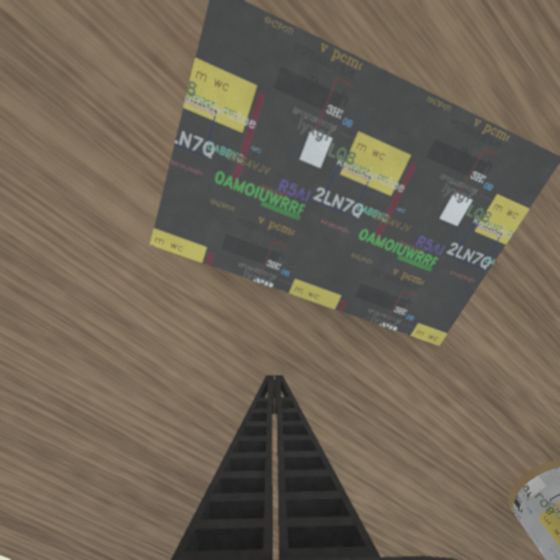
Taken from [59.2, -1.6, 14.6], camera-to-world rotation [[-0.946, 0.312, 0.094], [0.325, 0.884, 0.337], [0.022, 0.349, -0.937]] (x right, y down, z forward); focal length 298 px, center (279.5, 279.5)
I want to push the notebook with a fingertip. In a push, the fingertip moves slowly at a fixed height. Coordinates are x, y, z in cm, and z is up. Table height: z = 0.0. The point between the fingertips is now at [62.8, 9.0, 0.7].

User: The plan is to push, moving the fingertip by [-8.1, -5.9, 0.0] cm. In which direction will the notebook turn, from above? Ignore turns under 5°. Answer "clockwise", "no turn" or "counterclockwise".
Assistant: counterclockwise

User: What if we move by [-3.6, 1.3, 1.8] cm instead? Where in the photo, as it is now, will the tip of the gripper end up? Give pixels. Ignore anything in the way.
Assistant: [349, 402]
